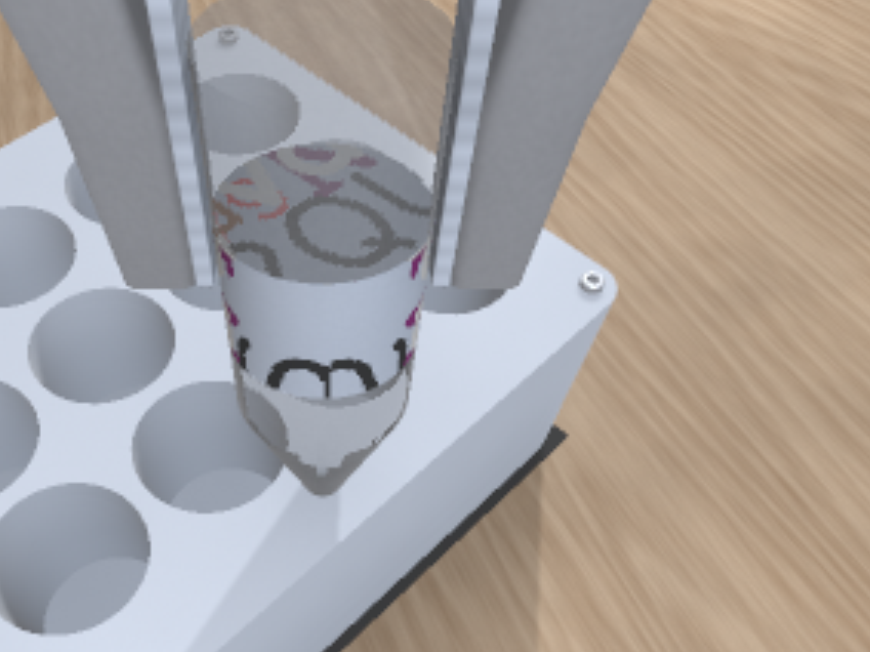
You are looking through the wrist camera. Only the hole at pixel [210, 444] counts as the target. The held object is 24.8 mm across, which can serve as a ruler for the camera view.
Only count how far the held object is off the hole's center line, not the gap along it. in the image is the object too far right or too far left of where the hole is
too far right
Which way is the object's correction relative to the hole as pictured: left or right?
Left
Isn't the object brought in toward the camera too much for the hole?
Yes
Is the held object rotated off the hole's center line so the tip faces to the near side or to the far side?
Near side
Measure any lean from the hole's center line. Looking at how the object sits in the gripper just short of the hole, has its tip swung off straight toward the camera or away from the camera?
Its tip has swung 6° toward the camera.
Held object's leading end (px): [322, 481]
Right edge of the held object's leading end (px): [340, 479]
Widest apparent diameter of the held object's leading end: 36 px
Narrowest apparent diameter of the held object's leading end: 29 px
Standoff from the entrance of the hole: 0.5 mm
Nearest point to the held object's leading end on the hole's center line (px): [209, 442]
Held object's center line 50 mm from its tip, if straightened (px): [325, 244]
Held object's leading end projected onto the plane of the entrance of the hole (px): [322, 482]
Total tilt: 6°
